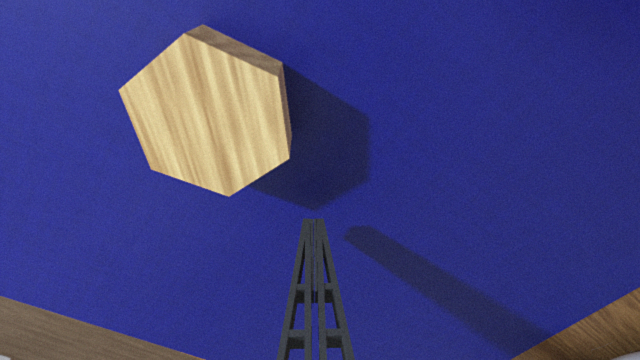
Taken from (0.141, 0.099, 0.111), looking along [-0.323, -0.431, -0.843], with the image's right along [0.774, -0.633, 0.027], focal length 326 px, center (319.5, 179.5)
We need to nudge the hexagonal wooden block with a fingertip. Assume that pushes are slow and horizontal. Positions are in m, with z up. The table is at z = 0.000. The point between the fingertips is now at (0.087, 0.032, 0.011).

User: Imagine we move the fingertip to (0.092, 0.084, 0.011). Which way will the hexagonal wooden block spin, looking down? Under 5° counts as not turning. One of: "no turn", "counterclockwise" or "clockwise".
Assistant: no turn

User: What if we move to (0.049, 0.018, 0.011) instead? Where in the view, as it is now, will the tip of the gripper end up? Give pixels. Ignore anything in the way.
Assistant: (269, 287)

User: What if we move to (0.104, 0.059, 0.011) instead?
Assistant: (301, 156)

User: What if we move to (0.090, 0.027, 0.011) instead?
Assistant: (326, 230)

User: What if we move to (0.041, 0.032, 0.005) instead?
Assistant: (236, 267)
